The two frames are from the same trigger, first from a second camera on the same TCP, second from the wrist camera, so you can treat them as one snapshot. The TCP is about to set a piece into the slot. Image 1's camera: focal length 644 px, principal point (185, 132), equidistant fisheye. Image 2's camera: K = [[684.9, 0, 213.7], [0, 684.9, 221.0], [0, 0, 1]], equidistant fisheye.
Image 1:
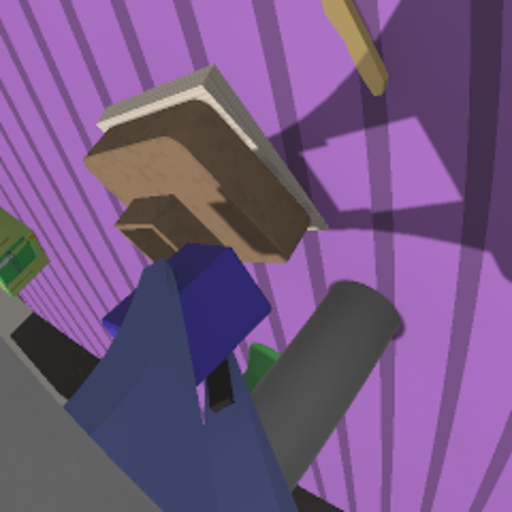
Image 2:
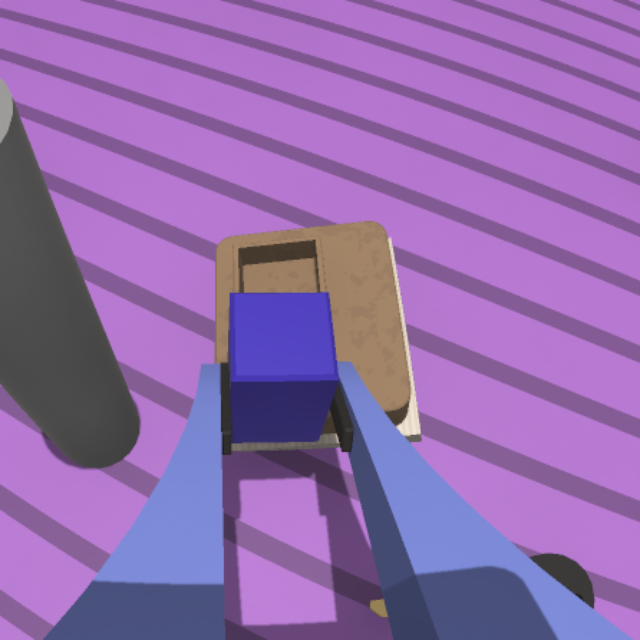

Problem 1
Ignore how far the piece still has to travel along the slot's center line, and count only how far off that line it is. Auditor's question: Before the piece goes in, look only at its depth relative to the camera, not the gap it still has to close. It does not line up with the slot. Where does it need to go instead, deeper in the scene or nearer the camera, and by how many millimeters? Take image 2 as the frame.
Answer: Deeper in the scene, 35.1 mm
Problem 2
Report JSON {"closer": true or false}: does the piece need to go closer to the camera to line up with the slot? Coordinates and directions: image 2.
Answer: {"closer": false}
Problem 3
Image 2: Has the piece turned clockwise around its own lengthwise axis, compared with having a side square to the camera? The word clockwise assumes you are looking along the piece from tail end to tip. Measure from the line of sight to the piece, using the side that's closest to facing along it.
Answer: No
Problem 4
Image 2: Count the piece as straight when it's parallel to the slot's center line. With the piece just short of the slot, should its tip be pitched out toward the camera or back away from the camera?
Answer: Back away from the camera
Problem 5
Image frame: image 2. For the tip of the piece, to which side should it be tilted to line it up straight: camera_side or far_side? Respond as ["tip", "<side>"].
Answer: ["tip", "far_side"]
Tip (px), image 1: (230, 273)
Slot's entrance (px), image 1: (158, 251)
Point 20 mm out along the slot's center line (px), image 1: (119, 305)
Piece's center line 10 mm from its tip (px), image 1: (202, 300)
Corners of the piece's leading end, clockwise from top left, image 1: (193, 242), (231, 247), (270, 304), (230, 295)
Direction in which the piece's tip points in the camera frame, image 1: [0.70, -0.57, 0.44]
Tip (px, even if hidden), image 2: (271, 404)
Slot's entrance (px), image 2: (278, 277)
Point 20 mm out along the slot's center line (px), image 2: (268, 232)
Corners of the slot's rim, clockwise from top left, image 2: (238, 248), (315, 239), (321, 308), (239, 316)
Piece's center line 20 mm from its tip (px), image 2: (278, 361)
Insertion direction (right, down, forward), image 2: [0.19, 0.59, 0.79]
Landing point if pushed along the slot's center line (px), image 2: (273, 409)
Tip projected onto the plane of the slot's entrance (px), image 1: (238, 261)
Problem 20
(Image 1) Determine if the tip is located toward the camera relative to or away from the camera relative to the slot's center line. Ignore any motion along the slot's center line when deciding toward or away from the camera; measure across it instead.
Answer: Toward
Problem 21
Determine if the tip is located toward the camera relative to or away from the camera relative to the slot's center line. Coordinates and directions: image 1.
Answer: Toward
